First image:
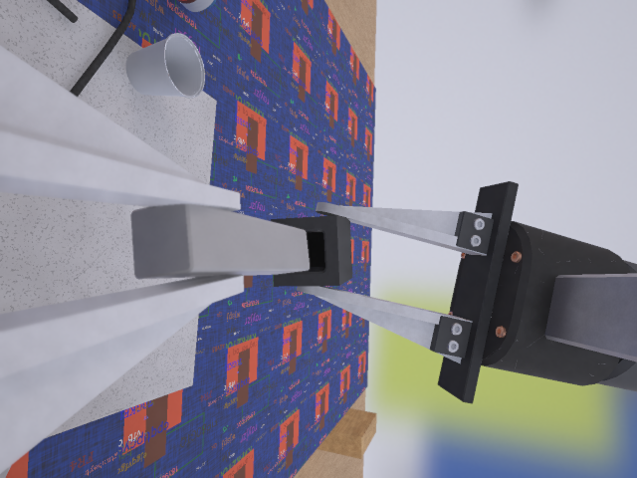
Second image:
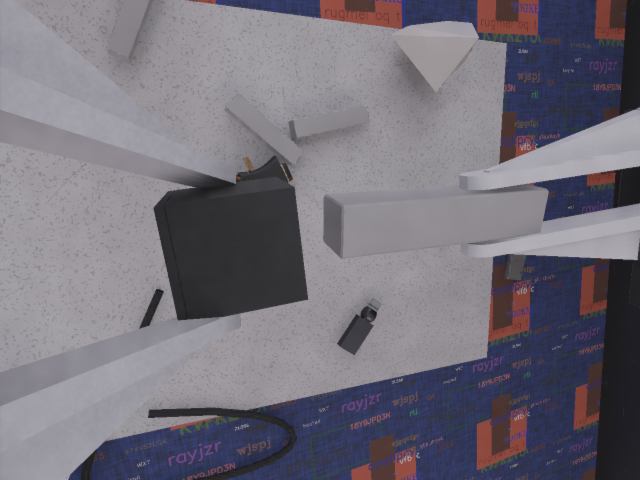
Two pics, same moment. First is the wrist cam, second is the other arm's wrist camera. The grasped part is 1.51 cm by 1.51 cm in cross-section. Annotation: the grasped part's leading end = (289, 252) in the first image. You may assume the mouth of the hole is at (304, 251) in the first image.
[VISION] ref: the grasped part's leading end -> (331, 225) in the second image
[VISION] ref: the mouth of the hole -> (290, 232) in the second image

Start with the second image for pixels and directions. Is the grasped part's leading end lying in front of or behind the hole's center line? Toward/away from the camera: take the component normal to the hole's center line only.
behind

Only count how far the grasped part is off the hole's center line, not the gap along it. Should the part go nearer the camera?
Yes

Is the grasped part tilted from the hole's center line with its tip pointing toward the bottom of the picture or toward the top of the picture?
up

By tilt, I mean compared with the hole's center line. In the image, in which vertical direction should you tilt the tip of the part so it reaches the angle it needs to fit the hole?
Down

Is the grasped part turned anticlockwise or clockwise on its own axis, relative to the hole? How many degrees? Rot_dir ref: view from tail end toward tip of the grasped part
anticlockwise, 5.7 deg

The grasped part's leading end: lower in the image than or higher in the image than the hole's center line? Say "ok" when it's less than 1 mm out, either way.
ok

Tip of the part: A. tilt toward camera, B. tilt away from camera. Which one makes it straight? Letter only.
B

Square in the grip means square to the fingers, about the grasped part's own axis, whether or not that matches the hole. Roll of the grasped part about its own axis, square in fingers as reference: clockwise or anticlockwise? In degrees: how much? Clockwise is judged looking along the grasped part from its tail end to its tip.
anticlockwise, 5.9 deg

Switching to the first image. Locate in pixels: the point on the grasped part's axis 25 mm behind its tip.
(258, 249)

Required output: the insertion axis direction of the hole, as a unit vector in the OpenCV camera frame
[0.25, -0.01, 0.97]

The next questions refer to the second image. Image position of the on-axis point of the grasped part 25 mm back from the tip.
(410, 218)

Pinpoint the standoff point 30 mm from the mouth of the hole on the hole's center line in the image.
(394, 215)

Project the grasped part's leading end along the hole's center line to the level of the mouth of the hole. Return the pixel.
(289, 232)

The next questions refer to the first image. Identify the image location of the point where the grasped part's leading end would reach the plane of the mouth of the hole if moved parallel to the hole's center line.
(299, 250)

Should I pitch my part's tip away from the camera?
Yes.

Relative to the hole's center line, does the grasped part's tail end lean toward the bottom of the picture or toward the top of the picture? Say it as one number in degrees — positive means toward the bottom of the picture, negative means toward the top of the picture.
-5.2

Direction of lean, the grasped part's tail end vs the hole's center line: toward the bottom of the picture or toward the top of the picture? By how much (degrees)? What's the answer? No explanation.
up, 5.2 deg

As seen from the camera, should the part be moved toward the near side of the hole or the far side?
near
